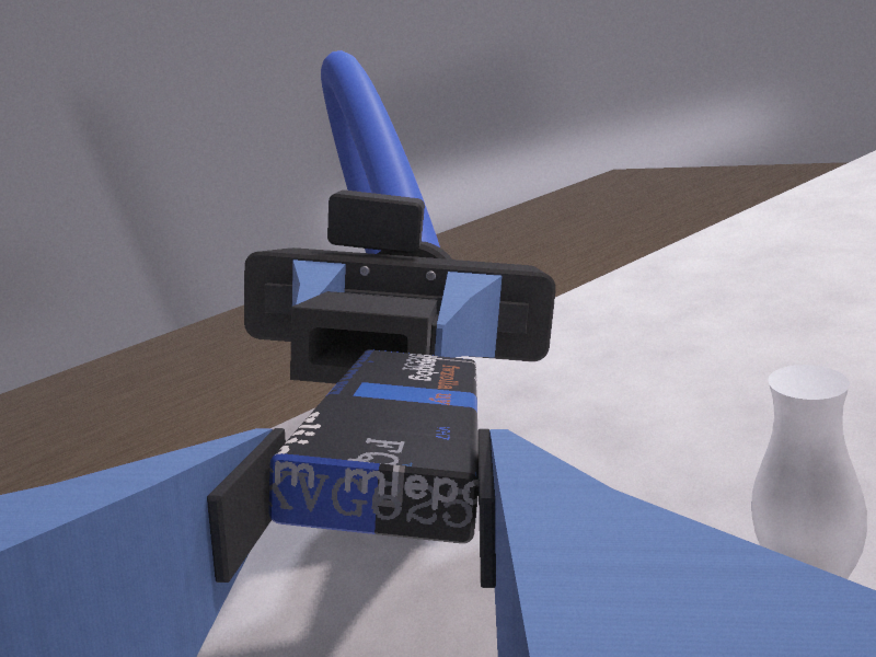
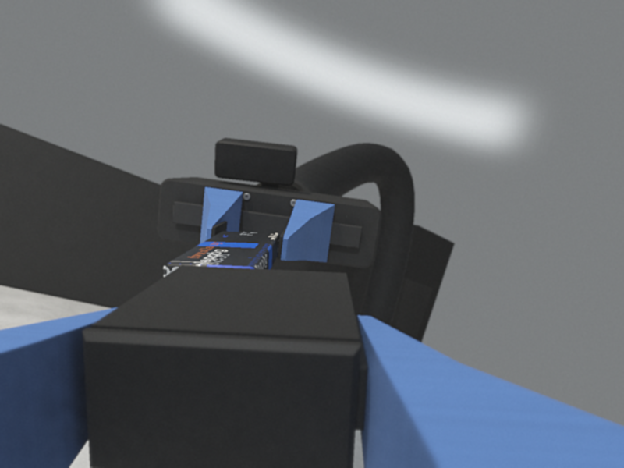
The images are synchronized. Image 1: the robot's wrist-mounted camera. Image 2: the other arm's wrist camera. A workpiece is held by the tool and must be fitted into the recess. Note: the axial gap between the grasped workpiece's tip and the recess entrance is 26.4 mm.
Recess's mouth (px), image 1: (357, 349)
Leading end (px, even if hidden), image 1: (418, 373)
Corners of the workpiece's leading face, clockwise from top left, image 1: (366, 351), (474, 361), (470, 396), (364, 386)
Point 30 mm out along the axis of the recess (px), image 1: (337, 371)
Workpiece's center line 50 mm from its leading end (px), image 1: (395, 435)
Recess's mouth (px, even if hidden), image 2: (262, 312)
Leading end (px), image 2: (208, 282)
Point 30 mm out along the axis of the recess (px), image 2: (275, 283)
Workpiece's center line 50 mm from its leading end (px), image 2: (238, 253)
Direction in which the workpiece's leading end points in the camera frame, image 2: [-0.03, 0.16, -0.99]
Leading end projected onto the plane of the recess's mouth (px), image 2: (182, 306)
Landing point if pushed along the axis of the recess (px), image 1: (426, 354)
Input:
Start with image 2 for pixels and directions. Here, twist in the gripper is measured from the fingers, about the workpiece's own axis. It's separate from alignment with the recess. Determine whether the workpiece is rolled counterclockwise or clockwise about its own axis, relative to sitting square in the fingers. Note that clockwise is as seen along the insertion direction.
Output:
Clockwise
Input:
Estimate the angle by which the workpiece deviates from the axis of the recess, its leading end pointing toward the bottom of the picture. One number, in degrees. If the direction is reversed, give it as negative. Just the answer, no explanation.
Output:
0
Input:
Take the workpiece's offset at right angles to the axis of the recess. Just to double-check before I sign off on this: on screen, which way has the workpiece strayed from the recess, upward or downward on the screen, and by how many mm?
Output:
Upward, 1.4 mm
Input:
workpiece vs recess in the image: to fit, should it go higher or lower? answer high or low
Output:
low
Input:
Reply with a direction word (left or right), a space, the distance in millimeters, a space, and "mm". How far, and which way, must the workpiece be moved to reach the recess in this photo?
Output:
right 23.7 mm
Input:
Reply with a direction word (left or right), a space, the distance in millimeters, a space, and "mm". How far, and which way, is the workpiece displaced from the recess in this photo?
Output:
left 23.7 mm
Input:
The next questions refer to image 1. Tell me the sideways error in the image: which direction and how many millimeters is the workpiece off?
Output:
Right, 23.7 mm
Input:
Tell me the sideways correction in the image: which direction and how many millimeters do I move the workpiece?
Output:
Left, 23.7 mm
